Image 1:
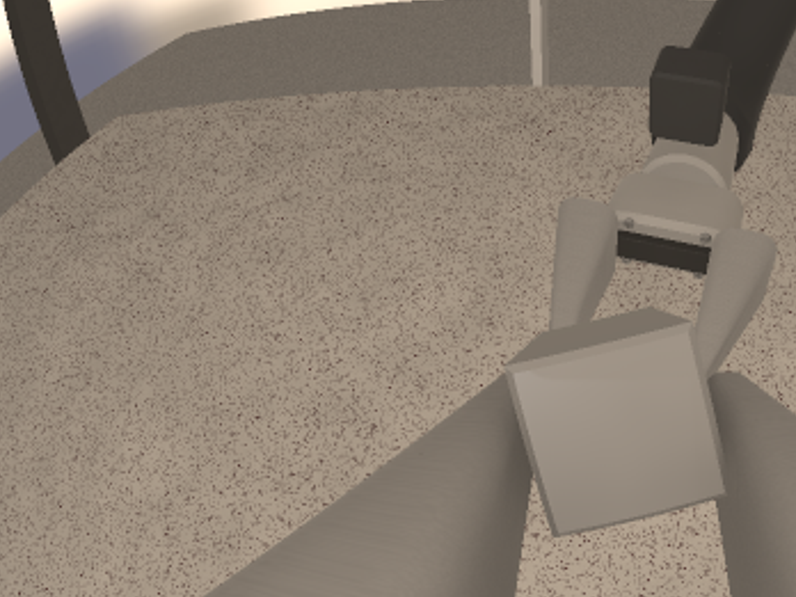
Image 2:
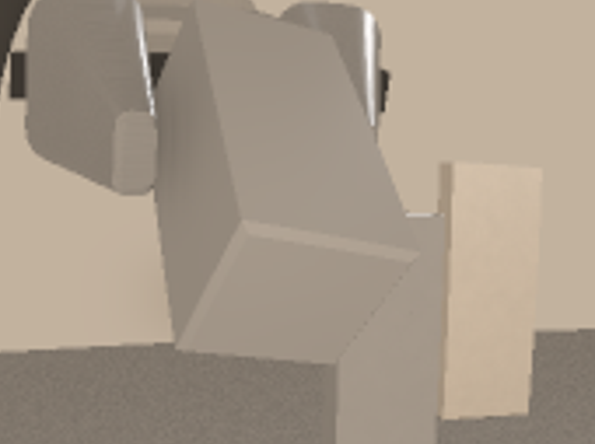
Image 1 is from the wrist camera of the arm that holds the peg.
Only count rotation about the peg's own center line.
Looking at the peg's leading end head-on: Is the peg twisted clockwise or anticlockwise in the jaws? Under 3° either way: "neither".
clockwise

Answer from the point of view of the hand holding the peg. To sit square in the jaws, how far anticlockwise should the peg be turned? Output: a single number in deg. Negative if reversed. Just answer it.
-13

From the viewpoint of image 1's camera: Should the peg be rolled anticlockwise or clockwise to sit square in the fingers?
clockwise
